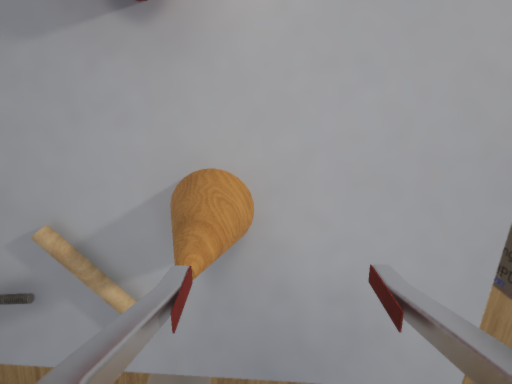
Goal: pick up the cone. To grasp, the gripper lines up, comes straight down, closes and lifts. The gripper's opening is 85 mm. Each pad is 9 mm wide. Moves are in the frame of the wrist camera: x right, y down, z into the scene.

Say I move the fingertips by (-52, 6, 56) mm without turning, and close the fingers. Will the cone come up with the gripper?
Yes.

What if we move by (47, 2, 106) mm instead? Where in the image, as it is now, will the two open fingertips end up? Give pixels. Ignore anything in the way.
(275, 243) and (380, 242)

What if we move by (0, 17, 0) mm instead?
(192, 309) and (369, 308)

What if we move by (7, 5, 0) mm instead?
(206, 283) and (383, 282)
